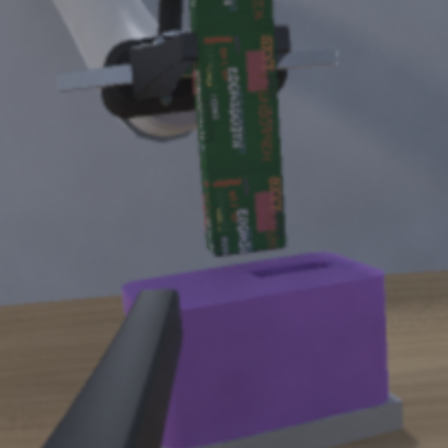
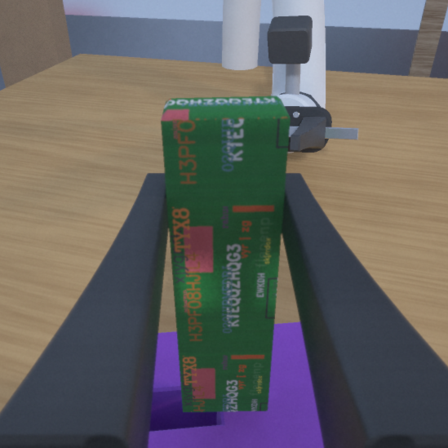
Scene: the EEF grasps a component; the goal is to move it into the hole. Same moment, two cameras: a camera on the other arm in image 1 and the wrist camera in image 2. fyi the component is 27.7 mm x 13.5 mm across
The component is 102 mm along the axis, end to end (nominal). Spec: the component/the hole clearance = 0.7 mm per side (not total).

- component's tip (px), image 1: (246, 250)
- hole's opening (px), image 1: (290, 268)
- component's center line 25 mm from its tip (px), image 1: (241, 184)
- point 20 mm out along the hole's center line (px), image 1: (286, 216)
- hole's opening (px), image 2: (178, 406)
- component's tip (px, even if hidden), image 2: (224, 395)
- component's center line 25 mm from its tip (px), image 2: (224, 344)
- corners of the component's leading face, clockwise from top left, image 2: (187, 382), (259, 381), (263, 410), (186, 411)
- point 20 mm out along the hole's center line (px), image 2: (176, 370)
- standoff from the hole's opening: 9 mm
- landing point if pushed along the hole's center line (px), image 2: (224, 411)
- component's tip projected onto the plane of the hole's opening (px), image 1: (248, 272)
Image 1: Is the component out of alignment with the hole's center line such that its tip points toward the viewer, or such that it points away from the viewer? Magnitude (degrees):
2.1 degrees away
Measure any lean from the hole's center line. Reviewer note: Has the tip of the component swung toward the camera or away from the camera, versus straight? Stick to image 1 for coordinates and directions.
The tip has swung 2.1° away from the camera.
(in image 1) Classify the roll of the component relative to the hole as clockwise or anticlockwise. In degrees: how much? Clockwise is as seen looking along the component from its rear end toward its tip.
5.1 degrees clockwise
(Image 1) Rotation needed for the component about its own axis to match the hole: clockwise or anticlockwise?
anticlockwise
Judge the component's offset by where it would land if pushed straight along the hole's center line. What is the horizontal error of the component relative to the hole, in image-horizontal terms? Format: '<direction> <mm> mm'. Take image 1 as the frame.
left 16 mm
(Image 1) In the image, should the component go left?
No
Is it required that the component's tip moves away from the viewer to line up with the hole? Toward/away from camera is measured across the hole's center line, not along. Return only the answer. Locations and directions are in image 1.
yes
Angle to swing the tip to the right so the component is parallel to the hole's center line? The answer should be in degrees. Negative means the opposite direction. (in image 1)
1.2
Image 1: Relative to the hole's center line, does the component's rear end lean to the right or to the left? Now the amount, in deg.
1.2 degrees right
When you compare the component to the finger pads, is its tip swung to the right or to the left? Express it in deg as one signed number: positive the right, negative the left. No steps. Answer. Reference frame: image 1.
-1.3
